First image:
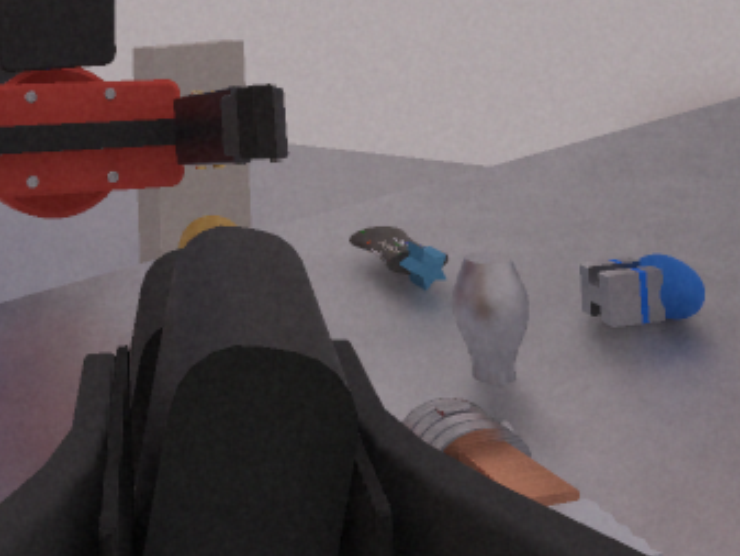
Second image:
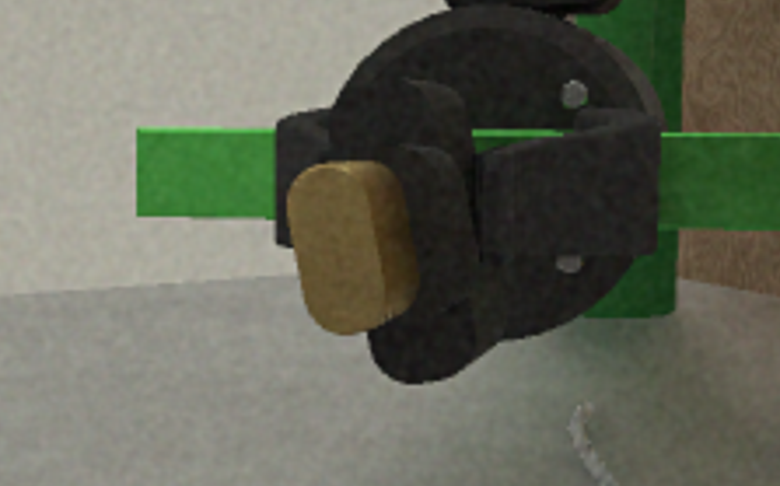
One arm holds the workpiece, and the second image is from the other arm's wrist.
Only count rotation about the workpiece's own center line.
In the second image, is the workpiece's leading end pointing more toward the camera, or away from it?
Toward
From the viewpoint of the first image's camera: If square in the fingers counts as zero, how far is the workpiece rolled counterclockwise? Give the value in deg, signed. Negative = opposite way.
-12
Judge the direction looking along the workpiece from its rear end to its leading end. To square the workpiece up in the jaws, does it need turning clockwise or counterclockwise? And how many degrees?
12 degrees counterclockwise
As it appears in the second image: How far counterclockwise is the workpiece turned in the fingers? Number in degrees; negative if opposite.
12
